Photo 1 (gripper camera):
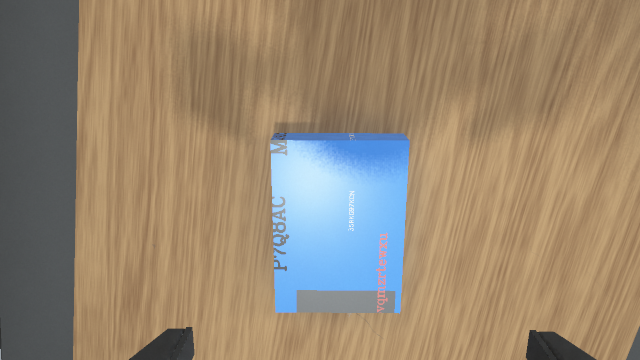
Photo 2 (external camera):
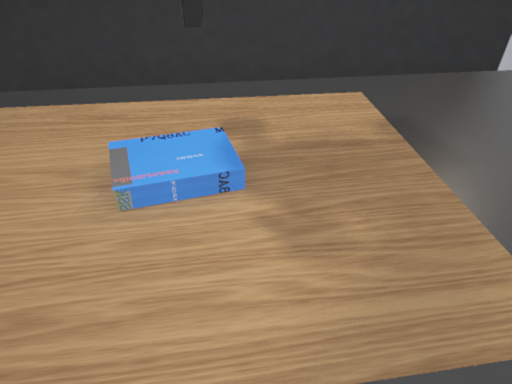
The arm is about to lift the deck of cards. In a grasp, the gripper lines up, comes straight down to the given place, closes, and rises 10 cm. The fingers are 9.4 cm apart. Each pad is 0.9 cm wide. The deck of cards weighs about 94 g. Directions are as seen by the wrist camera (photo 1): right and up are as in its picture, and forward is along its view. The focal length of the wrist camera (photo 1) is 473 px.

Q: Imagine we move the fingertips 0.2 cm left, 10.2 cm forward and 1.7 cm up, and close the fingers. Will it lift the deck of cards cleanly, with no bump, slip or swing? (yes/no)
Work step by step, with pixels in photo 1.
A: Open fingertips: (245, 237) and (434, 238)
Their height above the table: 2.4 cm
Way in: clear.
Between the pads: nothing. They close 0.5 cm short of it.
Answer: no

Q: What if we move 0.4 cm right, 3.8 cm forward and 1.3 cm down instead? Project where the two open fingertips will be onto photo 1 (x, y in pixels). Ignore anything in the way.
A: (233, 339) and (492, 341)
